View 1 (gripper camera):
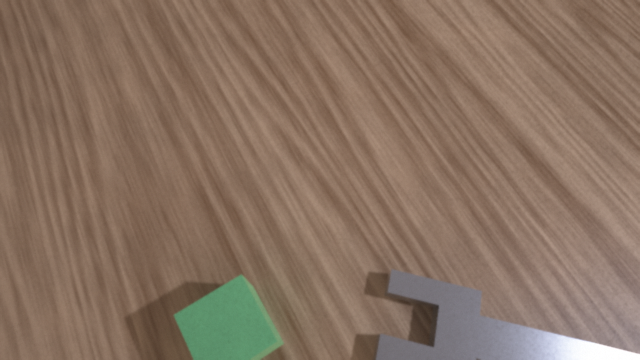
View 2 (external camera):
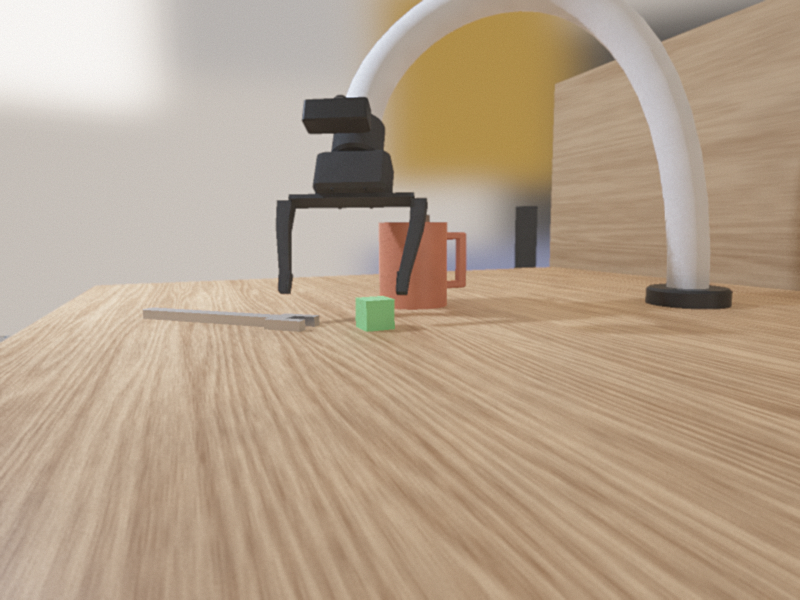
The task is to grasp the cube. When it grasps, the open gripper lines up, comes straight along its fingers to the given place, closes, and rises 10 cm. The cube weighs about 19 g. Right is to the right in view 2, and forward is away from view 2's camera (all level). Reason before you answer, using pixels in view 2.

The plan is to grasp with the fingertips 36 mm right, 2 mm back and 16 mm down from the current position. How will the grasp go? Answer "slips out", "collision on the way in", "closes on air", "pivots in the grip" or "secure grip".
Open fingertips: [326, 309] and [434, 310]
Their height above the table: 14 mm
Way in: clear.
The fingers overlap it by 8 mm from their tips.
They meet a corner or a slope.
That's too steep for friction to hold.
Answer: slips out
